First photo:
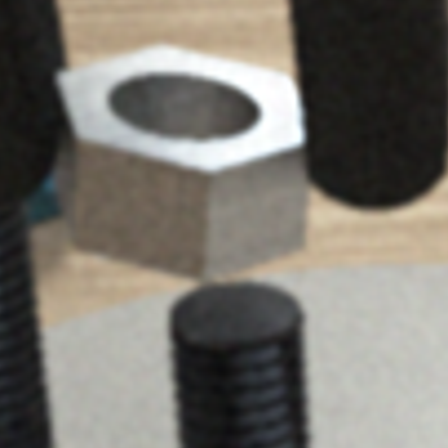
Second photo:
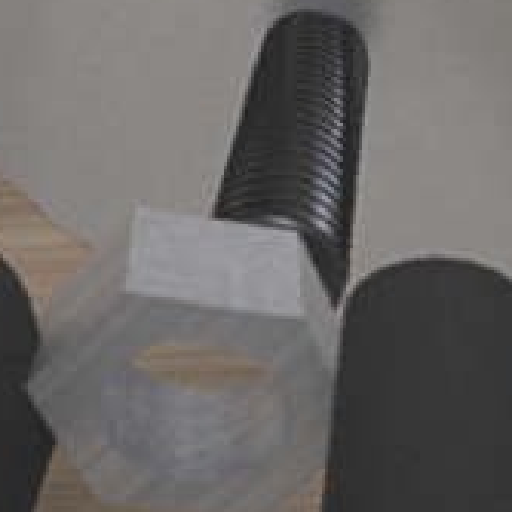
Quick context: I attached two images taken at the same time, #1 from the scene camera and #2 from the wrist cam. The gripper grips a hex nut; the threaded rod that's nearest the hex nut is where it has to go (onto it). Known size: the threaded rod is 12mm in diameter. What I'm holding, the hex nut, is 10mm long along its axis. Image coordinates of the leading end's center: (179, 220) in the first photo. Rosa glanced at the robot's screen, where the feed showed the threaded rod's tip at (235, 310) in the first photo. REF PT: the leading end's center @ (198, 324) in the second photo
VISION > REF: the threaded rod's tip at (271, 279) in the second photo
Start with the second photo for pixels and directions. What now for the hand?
Tilt the hex nut's rear end 7° to the left, pivoting on its leading end. Shift the hex nut 4.5 mm to the right. Then slide it straight on.
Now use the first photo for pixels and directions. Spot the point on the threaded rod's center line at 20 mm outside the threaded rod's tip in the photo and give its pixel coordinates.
(220, 85)
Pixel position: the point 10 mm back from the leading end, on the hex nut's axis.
(185, 108)
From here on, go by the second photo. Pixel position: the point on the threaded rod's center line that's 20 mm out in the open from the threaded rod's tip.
(238, 452)
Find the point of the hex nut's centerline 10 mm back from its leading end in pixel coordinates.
(194, 414)
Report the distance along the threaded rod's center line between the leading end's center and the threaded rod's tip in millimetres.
7.6 mm
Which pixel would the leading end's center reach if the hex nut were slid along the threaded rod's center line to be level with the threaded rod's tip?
(214, 265)
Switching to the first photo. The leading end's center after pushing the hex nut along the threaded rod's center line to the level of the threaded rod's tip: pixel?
(185, 302)
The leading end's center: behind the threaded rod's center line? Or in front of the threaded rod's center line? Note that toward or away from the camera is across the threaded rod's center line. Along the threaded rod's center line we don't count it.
Behind
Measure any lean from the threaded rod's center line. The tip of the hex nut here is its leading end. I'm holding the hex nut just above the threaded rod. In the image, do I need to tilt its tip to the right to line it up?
Yes
